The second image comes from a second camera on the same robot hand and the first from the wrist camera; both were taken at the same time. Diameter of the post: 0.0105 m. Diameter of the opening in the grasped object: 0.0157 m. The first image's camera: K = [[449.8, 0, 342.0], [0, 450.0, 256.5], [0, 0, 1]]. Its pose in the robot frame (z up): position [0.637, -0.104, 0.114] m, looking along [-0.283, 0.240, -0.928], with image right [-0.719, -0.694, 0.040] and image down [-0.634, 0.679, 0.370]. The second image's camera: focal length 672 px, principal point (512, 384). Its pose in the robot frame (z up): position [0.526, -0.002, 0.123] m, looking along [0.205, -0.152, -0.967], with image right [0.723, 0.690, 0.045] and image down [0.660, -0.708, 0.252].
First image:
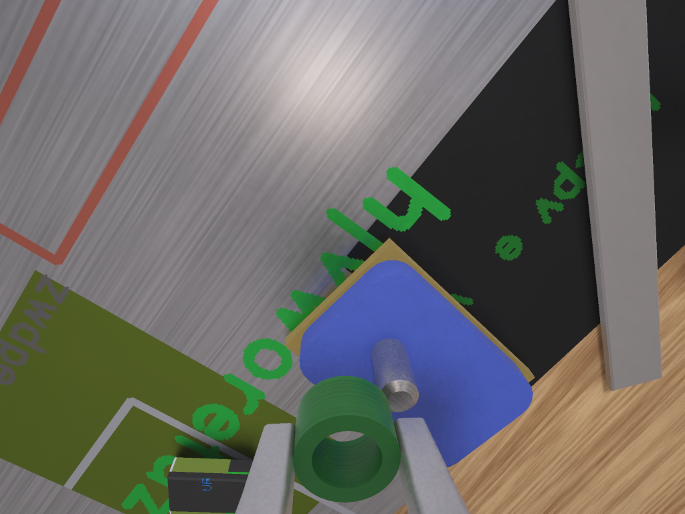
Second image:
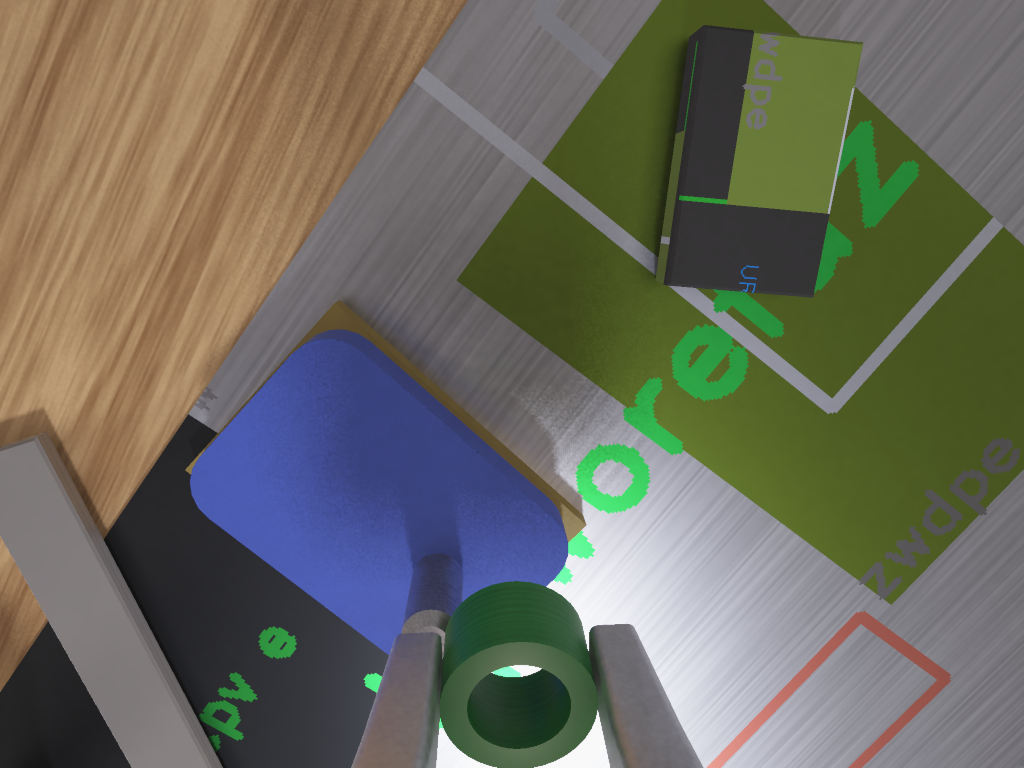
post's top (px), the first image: (400, 401)
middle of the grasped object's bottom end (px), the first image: (343, 416)
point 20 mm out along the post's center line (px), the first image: (414, 462)
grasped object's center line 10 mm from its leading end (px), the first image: (345, 443)
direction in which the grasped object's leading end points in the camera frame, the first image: [-0.04, -0.31, 0.95]
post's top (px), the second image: (430, 642)
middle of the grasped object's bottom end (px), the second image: (514, 639)
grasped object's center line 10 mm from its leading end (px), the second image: (517, 682)
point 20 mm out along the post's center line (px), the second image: (420, 728)
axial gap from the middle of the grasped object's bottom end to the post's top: 2.7 mm
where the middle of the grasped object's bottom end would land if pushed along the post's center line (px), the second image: (513, 630)
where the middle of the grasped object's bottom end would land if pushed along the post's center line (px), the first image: (343, 408)
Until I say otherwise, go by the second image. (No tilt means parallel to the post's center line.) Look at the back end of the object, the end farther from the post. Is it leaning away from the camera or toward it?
Away
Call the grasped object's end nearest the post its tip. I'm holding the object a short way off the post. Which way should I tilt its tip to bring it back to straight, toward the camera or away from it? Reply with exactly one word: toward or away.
away
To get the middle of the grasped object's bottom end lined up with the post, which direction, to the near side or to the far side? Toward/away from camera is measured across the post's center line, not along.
far side
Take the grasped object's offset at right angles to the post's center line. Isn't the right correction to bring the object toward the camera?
No
